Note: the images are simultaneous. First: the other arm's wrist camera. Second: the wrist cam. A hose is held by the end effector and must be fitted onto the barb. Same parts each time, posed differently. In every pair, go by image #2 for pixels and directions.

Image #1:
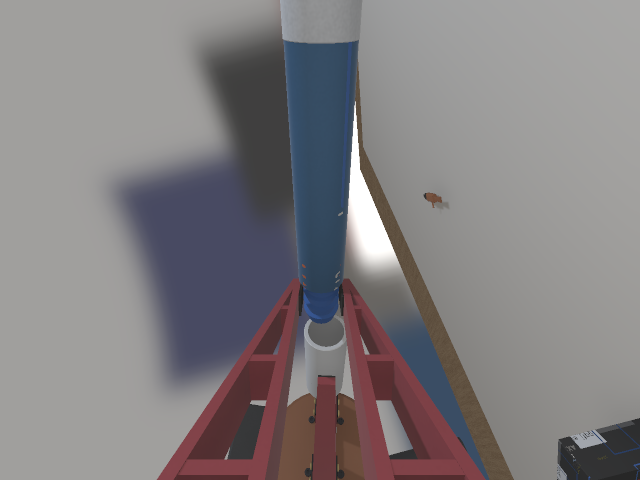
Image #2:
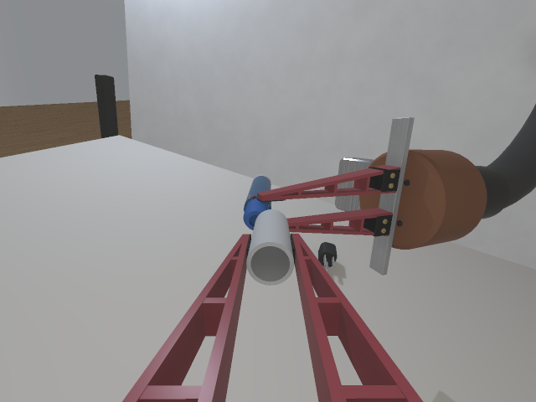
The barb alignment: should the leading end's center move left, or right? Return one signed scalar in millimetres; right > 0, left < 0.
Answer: -9.6
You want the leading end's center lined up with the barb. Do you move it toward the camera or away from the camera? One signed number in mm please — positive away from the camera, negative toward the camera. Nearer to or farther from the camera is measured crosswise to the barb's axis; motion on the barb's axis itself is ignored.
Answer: -1.9
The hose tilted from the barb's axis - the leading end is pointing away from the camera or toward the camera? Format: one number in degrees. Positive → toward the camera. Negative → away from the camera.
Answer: -1

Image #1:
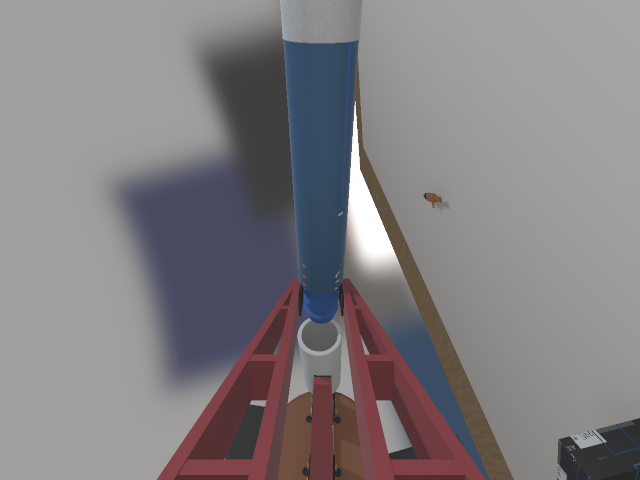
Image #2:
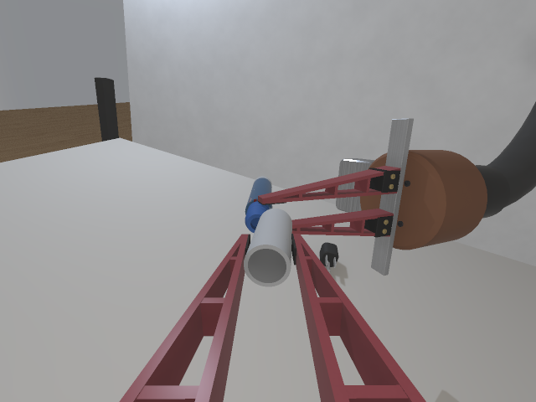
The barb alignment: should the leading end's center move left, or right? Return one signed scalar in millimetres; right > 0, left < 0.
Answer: -10.9
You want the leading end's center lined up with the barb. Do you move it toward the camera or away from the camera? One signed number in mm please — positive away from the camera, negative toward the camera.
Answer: +0.9
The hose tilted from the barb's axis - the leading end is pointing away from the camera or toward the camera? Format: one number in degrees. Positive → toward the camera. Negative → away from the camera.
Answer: +2

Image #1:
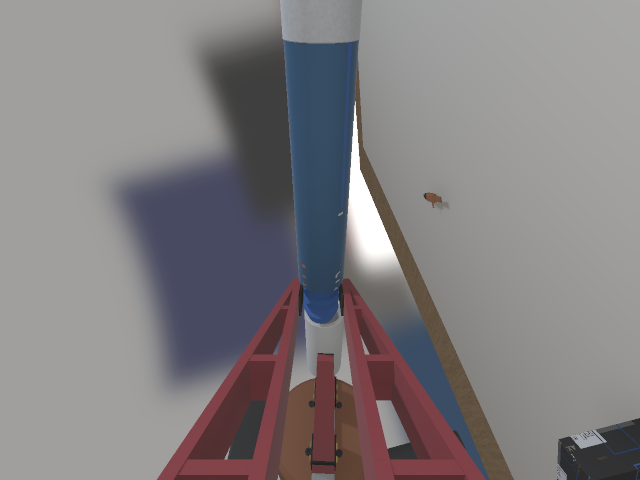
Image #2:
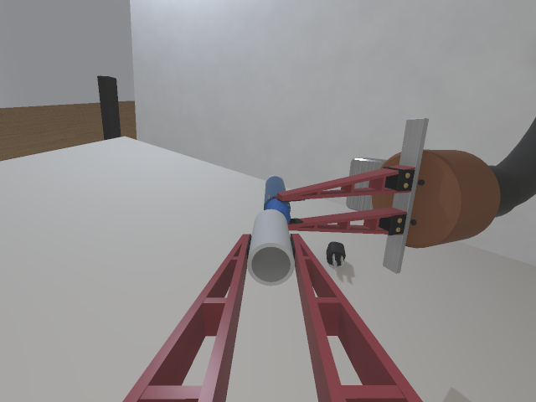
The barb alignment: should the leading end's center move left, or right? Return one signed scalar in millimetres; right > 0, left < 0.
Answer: +4.6
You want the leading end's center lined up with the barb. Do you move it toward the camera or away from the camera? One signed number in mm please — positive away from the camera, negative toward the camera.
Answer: -1.2
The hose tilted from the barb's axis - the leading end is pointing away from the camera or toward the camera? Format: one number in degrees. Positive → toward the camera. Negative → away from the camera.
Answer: 0

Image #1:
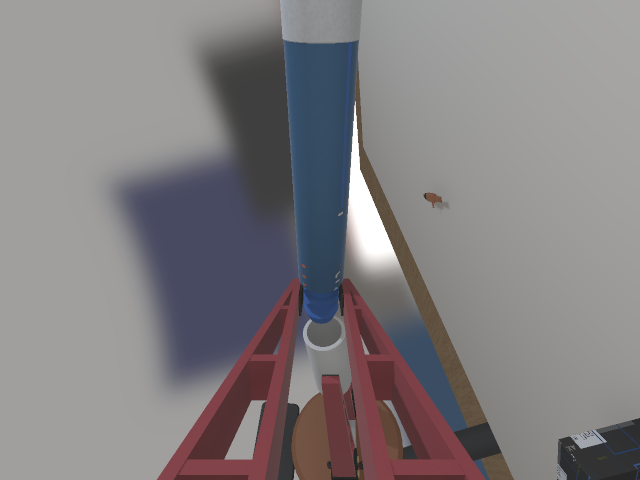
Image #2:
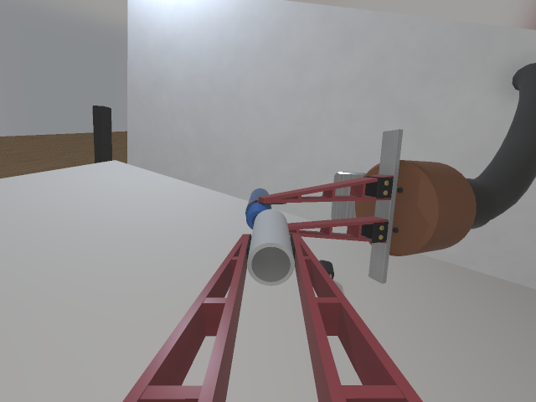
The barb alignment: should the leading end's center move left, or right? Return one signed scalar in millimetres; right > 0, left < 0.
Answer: -7.2
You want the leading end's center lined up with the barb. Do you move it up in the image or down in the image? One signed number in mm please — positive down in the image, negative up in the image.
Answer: -1.6
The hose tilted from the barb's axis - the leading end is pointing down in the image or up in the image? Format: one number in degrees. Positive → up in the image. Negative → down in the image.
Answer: +6
